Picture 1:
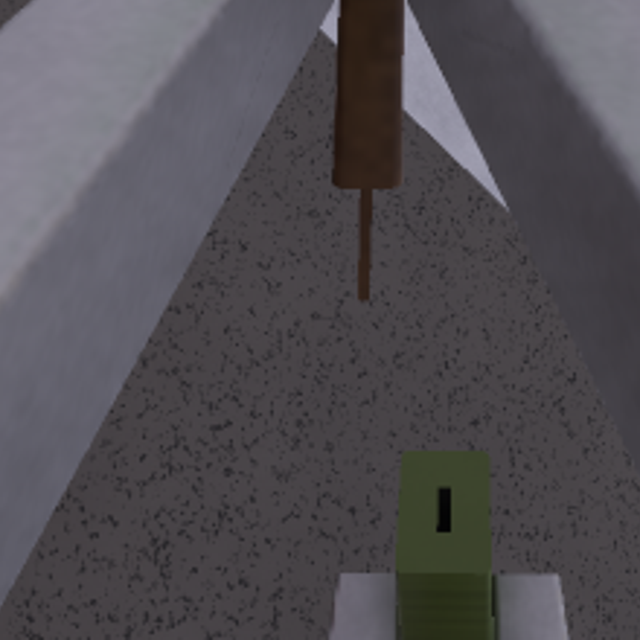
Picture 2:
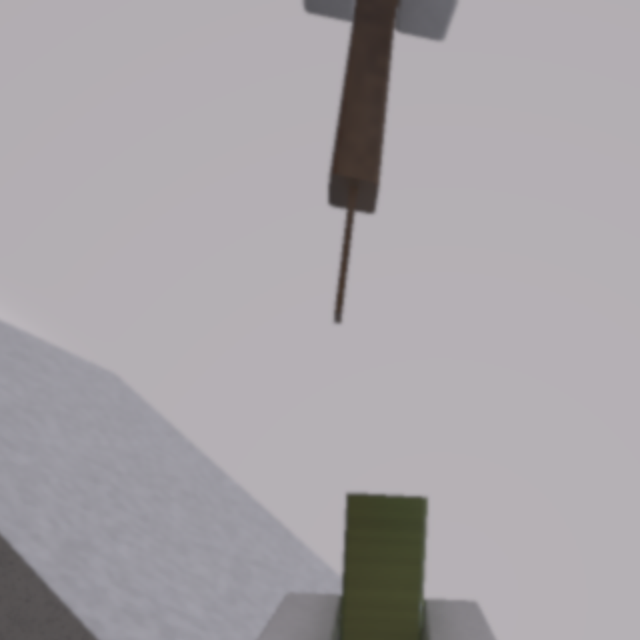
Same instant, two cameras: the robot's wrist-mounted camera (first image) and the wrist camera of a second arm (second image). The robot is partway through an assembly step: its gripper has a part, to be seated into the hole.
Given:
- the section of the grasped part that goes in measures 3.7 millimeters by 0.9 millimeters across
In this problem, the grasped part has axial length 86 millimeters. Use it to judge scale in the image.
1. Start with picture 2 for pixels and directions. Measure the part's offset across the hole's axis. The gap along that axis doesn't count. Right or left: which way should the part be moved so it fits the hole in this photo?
right
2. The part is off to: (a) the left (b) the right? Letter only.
a
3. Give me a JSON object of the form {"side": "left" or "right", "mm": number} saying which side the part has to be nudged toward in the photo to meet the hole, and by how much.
{"side": "right", "mm": 6.3}
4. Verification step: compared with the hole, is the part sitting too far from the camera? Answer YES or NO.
YES
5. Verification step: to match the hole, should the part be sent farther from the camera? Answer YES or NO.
NO
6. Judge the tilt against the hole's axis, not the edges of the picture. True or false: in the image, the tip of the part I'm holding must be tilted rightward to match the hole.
True
